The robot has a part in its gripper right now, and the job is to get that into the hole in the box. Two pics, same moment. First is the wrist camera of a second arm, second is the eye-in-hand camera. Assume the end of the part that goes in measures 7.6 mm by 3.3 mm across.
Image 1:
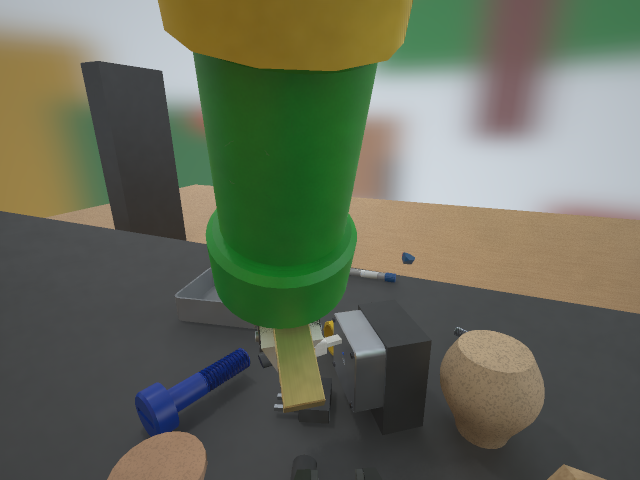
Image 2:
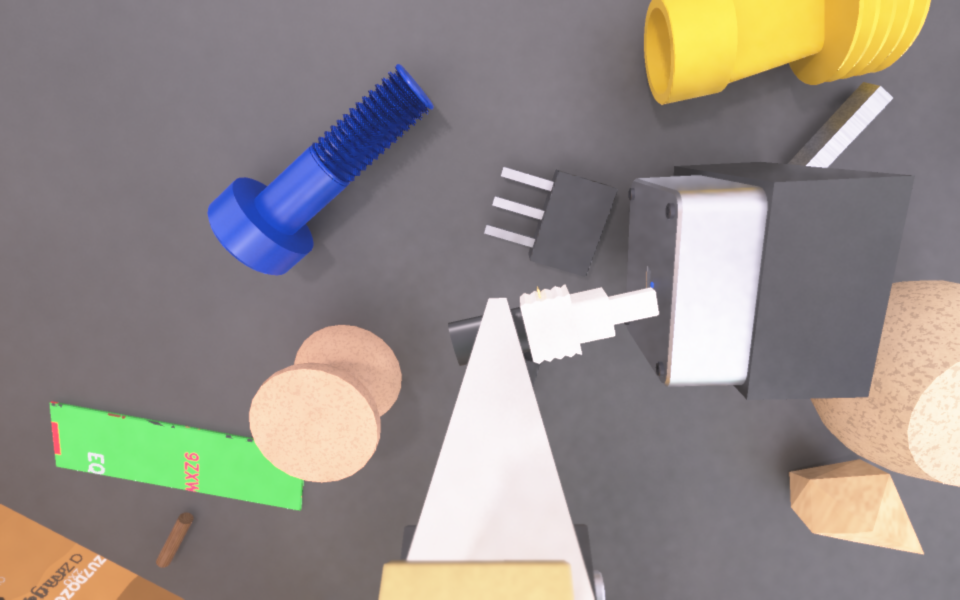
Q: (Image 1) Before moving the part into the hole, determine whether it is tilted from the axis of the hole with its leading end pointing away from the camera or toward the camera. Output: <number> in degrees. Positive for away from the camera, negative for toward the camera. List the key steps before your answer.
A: If it were straight, the part would be seen about 77° from end-on
It's seen about 68° from end-on
Its rear end leans 77 - 68 = 9° toward the camera, so its leading end points away from the camera
Final answer: 9

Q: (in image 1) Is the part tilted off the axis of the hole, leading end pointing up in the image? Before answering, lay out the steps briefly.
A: Leading end at (339, 338)
50 mm back along its center line: (276, 356)
If it were straight, that would be at (273, 348)
The difference has a component of 8.6 px down in the image
At about 1.46 px/mm, that's 8.6 / 1.46 = 5.9 mm
Its rear end leans asin(5.9 / 50) = 7° that way, so its leading end points up in the image
Final answer: yes

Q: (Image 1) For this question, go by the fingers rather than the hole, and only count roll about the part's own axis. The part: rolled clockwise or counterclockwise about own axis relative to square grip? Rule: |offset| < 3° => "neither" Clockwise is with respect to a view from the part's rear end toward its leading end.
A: counterclockwise

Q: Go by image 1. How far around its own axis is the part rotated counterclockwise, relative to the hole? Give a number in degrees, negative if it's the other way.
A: 1

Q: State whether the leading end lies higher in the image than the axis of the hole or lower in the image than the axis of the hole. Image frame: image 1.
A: higher

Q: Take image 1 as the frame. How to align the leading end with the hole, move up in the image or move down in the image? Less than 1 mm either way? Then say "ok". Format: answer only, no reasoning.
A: down

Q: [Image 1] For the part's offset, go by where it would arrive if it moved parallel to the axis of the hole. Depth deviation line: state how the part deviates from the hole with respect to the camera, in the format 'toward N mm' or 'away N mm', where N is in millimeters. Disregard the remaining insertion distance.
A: toward 12.2 mm
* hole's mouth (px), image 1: (343, 358)
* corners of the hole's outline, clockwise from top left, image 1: (341, 353), (345, 360), (345, 364), (341, 357)
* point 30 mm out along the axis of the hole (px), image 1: (305, 365)
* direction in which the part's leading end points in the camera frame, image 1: [0.90, -0.14, 0.40]
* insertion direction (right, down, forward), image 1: [0.97, -0.08, 0.23]
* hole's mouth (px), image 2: (648, 280)
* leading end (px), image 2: (655, 301)
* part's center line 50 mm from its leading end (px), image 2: (489, 336)
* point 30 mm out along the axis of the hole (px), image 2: (556, 284)
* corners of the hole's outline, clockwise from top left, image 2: (647, 266), (650, 269), (649, 295), (645, 291)
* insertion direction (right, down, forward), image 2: [1.00, -0.03, -0.06]
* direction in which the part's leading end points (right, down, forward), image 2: [0.97, -0.22, -0.12]
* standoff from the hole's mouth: 3.2 mm
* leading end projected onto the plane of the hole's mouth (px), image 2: (666, 300)
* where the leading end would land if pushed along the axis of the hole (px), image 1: (343, 338)

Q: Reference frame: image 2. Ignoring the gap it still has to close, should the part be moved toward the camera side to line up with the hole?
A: No
